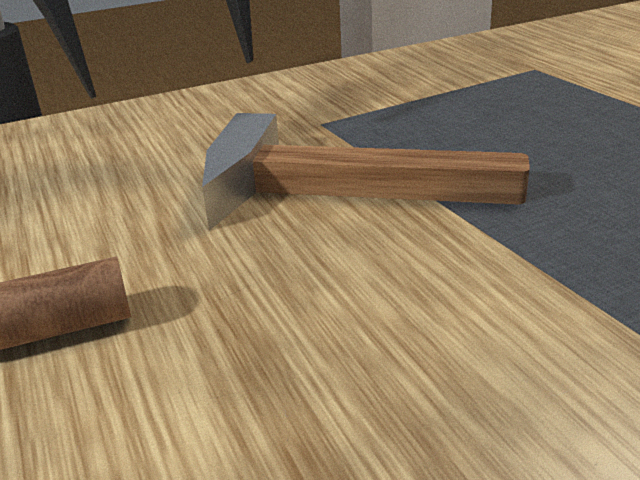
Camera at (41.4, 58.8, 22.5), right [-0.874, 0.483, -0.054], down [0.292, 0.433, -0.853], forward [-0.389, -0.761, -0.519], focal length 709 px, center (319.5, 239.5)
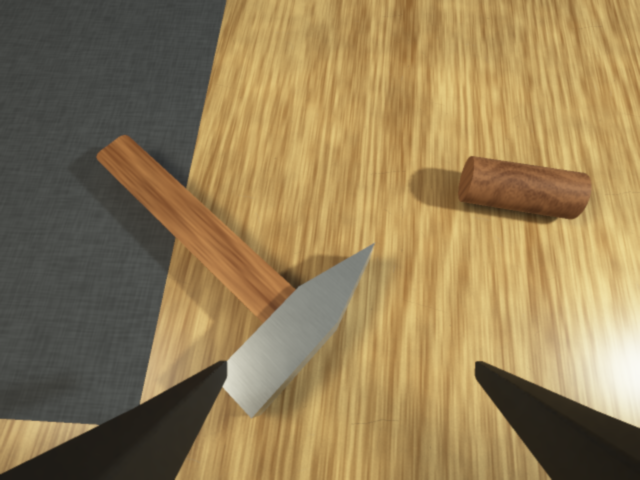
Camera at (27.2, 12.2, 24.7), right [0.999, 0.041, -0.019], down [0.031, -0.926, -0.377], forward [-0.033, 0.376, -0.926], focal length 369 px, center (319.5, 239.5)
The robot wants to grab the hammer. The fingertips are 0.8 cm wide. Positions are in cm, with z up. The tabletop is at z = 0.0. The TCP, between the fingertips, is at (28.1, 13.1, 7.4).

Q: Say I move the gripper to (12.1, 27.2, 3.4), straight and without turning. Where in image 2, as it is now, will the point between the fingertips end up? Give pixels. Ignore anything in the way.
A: (120, 149)

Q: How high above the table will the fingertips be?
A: 3.4 cm

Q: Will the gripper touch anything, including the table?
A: No.

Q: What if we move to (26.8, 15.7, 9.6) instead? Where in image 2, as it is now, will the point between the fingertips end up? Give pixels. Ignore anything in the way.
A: (320, 298)

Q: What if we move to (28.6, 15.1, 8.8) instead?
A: (363, 319)

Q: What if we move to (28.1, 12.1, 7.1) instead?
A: (349, 395)

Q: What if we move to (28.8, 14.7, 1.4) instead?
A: (355, 347)
